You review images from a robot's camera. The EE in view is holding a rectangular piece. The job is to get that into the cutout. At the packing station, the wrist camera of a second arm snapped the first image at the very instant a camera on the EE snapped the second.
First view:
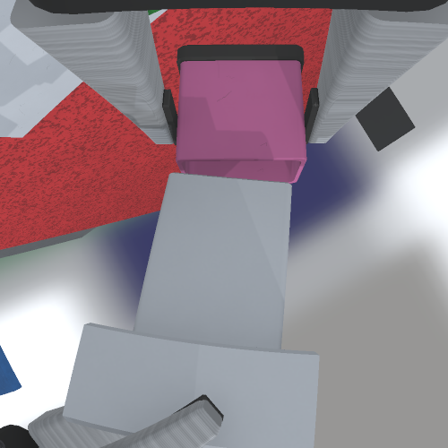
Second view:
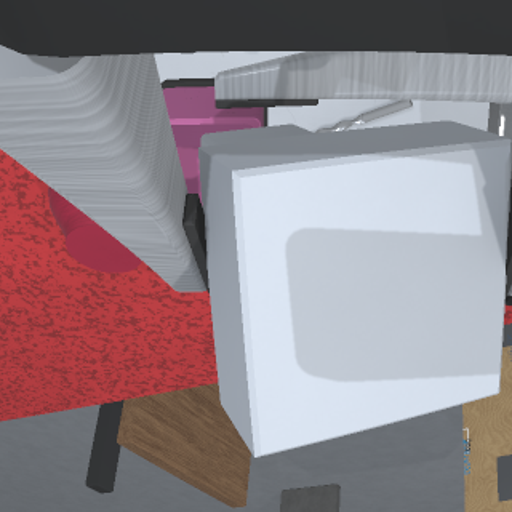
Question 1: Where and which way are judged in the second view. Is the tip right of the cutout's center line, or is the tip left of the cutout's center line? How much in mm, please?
Right, 12.6 mm
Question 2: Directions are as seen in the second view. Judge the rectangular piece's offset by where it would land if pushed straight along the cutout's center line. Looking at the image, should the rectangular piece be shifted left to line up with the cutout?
Yes
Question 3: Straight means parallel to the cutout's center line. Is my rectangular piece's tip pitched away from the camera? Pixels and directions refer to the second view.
Yes.
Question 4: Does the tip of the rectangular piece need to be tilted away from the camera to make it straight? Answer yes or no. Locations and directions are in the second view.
no
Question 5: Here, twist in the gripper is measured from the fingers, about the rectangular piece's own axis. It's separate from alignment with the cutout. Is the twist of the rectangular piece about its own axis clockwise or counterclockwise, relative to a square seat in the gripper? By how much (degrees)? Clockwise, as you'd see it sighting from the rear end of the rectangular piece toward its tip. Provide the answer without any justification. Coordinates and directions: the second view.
Counterclockwise, 2°
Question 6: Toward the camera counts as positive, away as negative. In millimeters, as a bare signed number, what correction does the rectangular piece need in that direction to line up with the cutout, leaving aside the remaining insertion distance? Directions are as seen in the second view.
-5.4
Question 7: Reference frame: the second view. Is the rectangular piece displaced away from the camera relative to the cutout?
No
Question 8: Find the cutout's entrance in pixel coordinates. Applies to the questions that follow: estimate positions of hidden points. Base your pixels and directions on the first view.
(241, 172)
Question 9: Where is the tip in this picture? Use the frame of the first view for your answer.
(231, 198)
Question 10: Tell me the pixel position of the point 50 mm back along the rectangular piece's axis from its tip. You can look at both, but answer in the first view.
(208, 353)
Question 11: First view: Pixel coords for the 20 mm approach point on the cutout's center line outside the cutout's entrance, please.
(241, 228)
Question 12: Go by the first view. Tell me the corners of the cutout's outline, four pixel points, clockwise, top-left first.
(180, 161), (302, 160), (293, 182), (189, 183)
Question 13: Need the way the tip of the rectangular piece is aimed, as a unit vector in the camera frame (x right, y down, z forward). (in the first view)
[0.11, -0.75, 0.65]
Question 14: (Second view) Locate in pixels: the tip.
(252, 198)
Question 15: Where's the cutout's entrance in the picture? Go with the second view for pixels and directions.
(204, 194)
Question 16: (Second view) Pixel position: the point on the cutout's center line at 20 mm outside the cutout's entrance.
(198, 223)
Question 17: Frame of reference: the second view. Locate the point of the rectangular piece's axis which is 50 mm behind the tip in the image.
(328, 255)
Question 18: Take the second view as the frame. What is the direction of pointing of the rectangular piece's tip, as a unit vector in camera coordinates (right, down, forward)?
[-0.42, -0.31, 0.86]
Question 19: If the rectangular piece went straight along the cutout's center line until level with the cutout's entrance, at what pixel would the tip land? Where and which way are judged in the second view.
(253, 182)
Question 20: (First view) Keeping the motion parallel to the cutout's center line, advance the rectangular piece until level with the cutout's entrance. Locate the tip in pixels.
(231, 161)
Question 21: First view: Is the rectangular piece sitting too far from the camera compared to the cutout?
No
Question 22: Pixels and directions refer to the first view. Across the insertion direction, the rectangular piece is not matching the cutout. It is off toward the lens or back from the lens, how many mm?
Toward the lens, 13.3 mm.
